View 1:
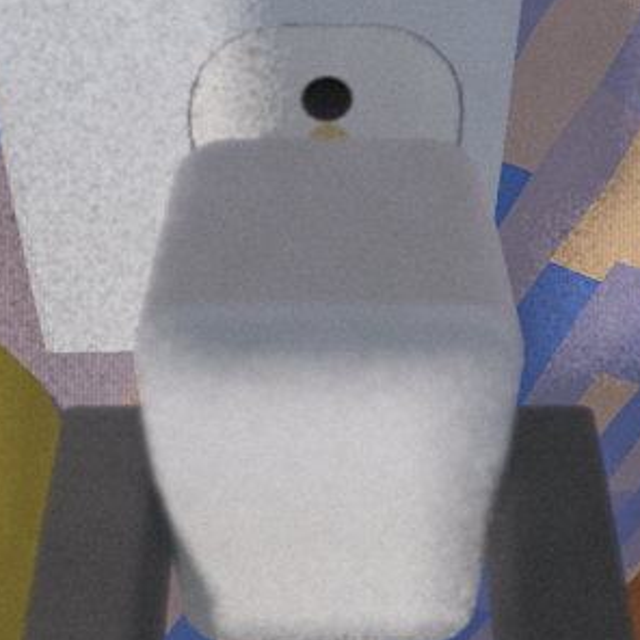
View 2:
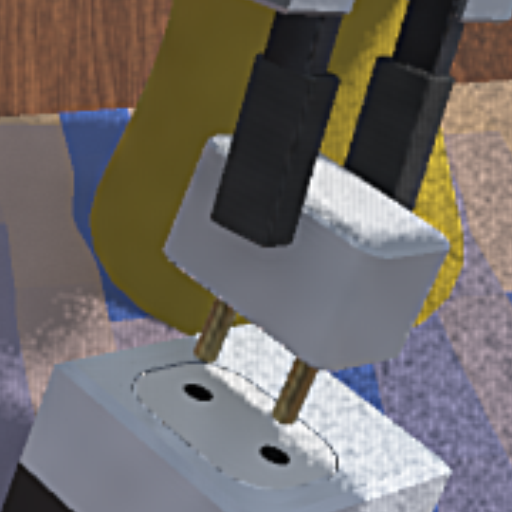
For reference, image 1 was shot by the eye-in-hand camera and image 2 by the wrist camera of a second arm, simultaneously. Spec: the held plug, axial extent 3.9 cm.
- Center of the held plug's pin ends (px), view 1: x=328, y=220
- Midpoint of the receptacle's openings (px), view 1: x=325, y=177
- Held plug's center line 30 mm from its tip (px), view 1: x=328, y=428
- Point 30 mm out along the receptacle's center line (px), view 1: x=340, y=362
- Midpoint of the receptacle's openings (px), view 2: x=235, y=423
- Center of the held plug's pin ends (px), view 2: x=242, y=388
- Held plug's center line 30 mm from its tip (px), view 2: x=308, y=236
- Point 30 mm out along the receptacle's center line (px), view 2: x=297, y=274
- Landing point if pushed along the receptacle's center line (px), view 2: x=229, y=418
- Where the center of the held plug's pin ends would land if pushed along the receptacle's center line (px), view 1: x=326, y=188
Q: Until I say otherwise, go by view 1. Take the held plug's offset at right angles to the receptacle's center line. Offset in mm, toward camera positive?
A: -1.4 mm
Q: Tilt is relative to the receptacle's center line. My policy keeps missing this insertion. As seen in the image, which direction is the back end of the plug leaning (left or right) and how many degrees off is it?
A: Left, 2.4 degrees
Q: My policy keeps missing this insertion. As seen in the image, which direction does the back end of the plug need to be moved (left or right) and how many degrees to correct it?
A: Right, 2.4 degrees
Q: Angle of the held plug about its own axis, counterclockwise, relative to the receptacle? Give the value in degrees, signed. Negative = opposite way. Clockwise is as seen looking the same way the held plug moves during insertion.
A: +0.7
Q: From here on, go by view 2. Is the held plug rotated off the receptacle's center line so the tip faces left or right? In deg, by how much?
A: Left, 1.2 degrees
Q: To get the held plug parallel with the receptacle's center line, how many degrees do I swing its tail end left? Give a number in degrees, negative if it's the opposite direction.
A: +1.2
